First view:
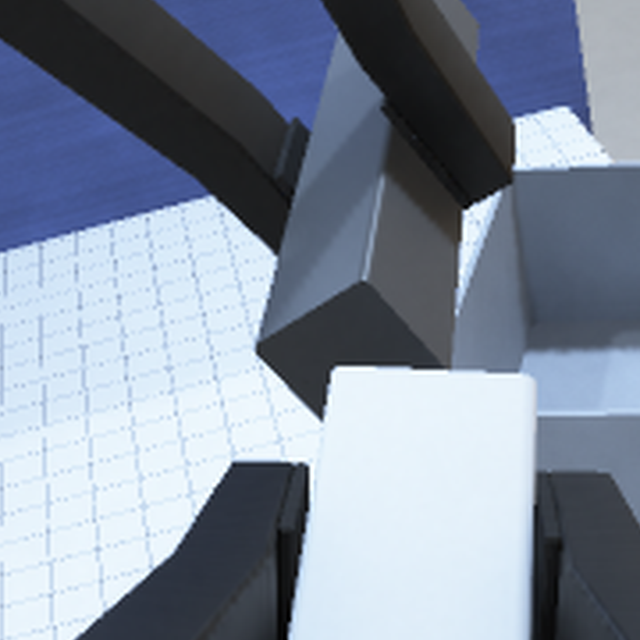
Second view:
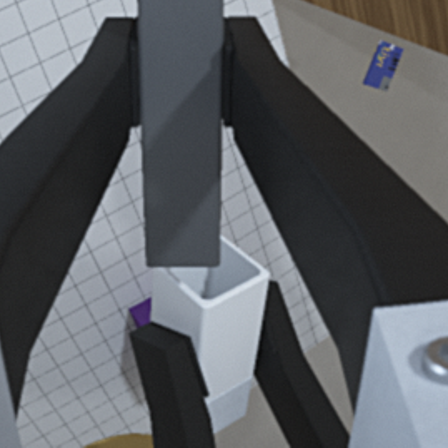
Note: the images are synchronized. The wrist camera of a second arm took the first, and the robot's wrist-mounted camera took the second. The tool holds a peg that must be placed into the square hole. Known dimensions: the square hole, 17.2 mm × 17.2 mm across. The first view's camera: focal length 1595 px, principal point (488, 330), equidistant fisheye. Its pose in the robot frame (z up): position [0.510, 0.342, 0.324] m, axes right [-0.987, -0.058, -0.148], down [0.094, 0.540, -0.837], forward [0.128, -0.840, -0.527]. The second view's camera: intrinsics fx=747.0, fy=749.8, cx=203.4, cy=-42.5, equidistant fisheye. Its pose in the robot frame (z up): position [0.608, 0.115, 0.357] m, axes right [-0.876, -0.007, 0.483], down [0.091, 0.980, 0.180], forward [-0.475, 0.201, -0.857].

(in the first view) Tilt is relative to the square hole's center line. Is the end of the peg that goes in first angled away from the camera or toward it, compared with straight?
toward
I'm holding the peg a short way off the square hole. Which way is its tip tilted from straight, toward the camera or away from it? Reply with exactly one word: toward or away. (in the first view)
toward
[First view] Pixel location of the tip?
(352, 363)
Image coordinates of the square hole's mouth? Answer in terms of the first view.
(433, 441)
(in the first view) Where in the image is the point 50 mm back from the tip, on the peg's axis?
(390, 139)
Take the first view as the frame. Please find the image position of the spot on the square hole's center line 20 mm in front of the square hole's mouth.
(445, 314)
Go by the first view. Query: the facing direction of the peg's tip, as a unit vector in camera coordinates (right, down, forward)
[-0.03, 0.57, -0.82]
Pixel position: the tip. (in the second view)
(182, 246)
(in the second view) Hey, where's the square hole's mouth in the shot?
(211, 266)
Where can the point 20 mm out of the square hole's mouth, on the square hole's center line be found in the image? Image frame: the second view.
(218, 198)
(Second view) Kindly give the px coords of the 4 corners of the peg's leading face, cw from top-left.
(147, 226), (217, 225), (220, 267), (145, 267)
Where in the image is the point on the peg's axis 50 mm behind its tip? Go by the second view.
(180, 26)
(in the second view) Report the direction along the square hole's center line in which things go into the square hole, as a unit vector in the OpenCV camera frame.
[-0.07, 0.95, 0.31]
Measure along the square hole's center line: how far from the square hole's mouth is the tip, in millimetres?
10.9 mm
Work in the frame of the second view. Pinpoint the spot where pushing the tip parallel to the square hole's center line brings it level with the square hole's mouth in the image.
(180, 282)
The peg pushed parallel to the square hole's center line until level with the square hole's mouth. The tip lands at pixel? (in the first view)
(341, 435)
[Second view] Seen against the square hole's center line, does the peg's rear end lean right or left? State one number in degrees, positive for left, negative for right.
+4
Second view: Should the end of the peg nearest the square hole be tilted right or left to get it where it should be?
left
